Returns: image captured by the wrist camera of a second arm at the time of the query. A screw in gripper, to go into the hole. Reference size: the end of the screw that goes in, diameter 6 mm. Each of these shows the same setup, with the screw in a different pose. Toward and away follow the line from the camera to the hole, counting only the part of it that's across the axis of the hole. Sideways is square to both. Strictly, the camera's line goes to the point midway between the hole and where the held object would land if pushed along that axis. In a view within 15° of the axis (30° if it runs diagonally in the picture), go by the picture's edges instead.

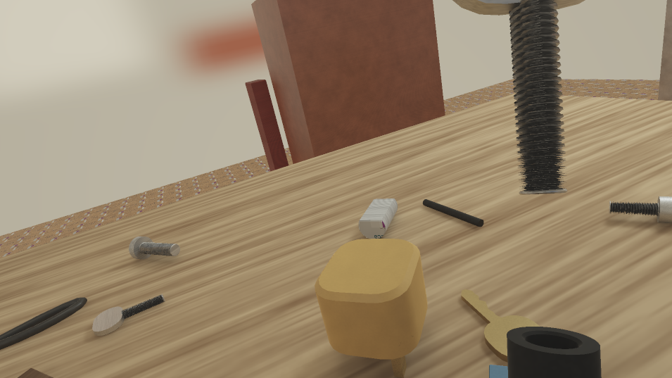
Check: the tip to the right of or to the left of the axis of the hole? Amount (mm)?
0 mm

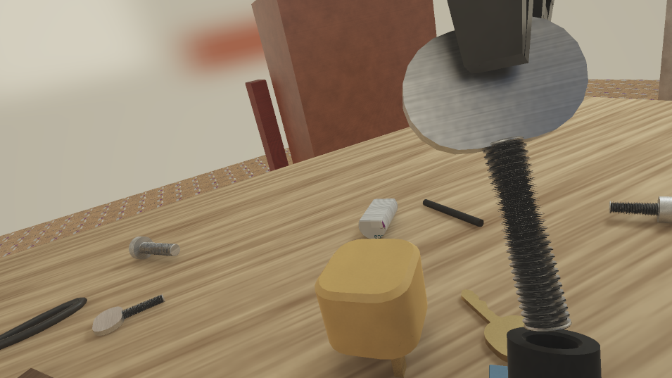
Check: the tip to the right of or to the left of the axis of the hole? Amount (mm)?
0 mm

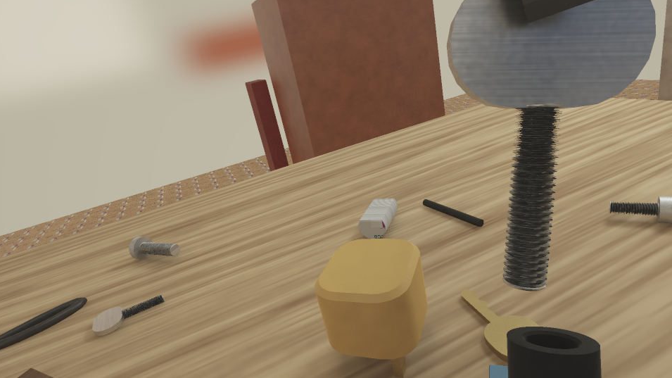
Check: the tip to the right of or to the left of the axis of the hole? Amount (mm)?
Left, 3 mm

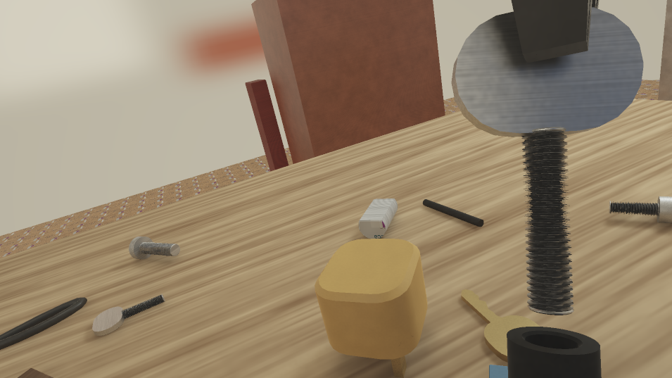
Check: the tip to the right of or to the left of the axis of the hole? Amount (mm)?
0 mm

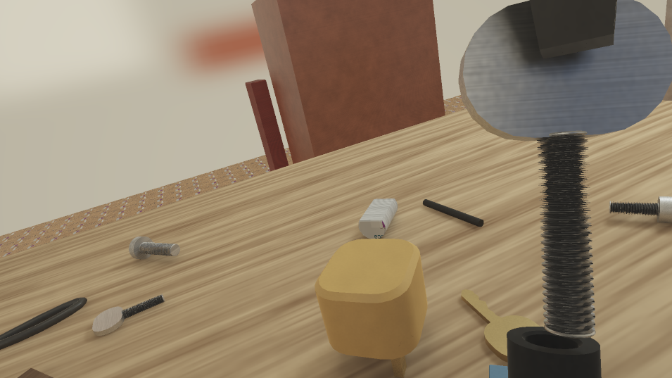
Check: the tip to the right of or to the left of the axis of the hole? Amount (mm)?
Right, 2 mm

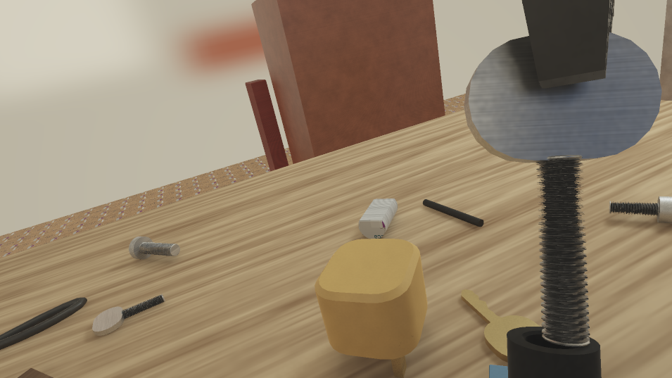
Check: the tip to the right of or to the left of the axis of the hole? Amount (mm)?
Right, 2 mm

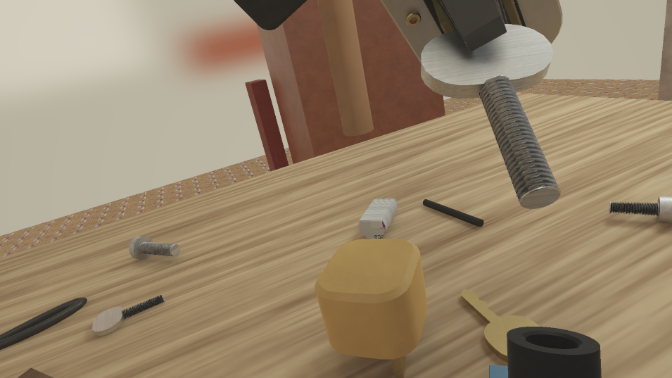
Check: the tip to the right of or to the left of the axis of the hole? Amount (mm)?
Left, 1 mm

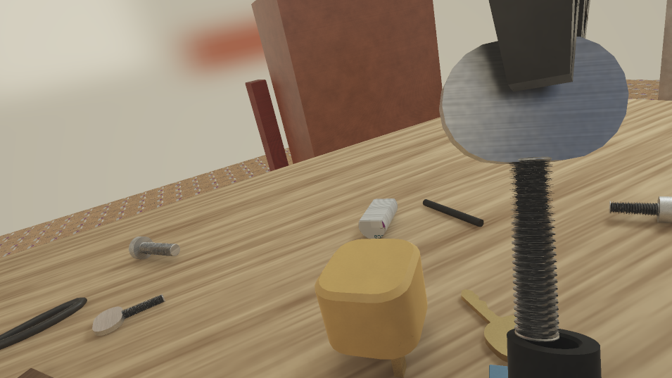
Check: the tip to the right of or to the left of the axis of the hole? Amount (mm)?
Left, 2 mm
